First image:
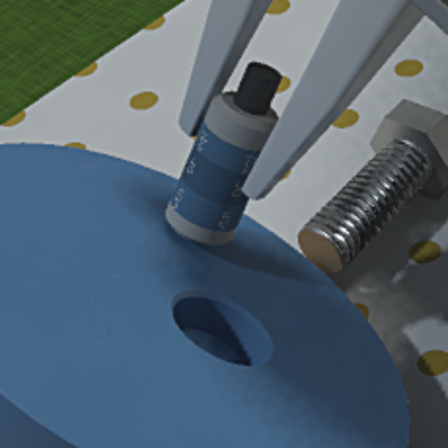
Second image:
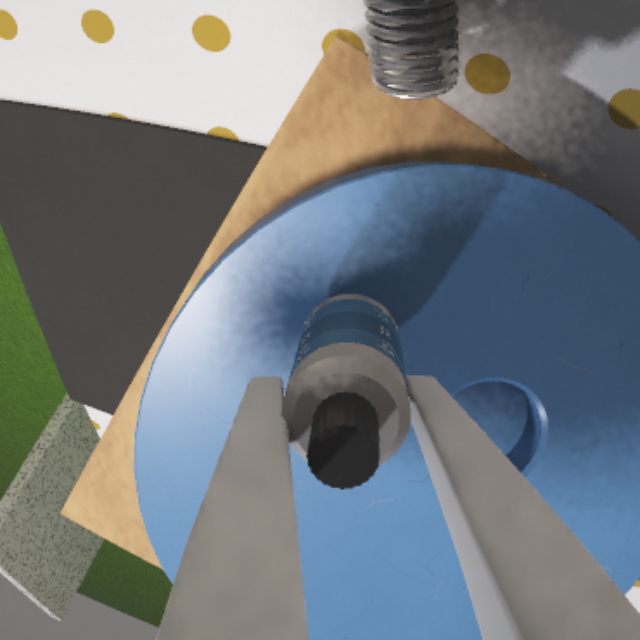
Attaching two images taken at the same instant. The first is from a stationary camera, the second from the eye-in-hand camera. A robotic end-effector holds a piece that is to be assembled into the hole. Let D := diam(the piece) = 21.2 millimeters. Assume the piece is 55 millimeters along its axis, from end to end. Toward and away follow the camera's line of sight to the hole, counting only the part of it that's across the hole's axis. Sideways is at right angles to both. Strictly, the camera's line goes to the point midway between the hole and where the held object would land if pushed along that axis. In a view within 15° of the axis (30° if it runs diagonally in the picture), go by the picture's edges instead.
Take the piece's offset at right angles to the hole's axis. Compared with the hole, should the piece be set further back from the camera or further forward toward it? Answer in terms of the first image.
Further forward
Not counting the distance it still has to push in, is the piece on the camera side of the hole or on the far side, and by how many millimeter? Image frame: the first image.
On the far side, 38.5 mm.
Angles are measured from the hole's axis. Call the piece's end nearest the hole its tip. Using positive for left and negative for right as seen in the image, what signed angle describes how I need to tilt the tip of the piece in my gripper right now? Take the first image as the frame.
6.2°
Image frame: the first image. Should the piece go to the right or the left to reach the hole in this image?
The right
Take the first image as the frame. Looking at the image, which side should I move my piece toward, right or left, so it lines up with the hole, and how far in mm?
Right, 20.8 mm
